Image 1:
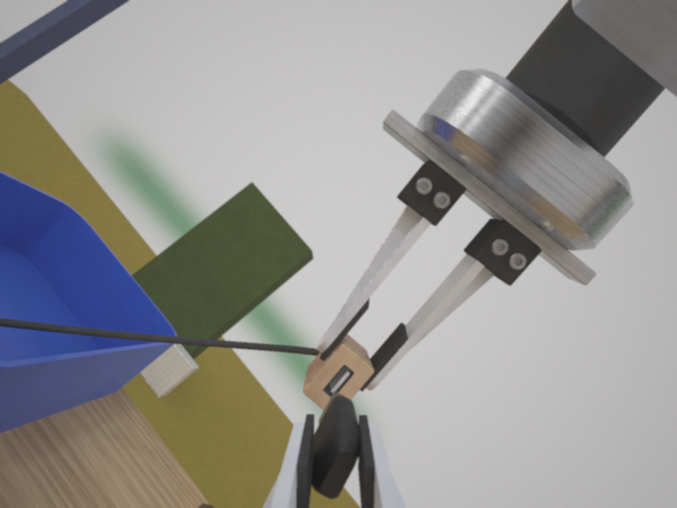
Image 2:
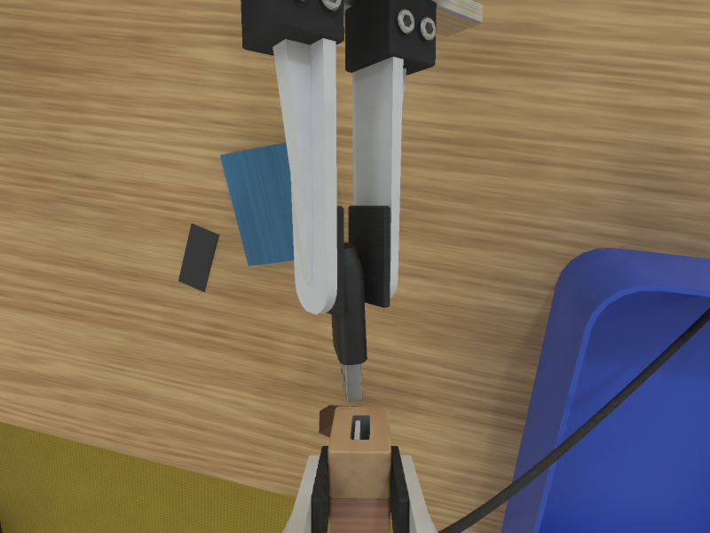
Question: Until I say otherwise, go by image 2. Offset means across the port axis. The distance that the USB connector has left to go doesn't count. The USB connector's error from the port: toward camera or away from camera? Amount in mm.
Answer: Away from camera, 7 mm.

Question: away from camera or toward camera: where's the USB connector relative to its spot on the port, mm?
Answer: away from camera, 7 mm

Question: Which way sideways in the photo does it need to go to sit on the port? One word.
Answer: right

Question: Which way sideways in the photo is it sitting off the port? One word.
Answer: left

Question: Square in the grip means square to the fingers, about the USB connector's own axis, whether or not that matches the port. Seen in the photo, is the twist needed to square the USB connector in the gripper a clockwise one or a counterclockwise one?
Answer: It's a counterclockwise twist.

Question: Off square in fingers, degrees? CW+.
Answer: +27°

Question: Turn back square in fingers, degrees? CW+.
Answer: -27°

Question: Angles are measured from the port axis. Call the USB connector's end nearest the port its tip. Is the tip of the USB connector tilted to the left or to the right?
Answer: The tip is tilted to the right.

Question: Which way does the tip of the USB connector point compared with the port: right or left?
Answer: Right

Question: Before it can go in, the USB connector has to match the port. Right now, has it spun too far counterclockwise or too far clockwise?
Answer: counterclockwise

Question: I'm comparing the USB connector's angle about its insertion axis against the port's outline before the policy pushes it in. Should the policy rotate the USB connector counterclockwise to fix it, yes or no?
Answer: No.

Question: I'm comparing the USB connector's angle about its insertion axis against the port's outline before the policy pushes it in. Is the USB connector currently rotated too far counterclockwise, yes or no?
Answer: Yes.
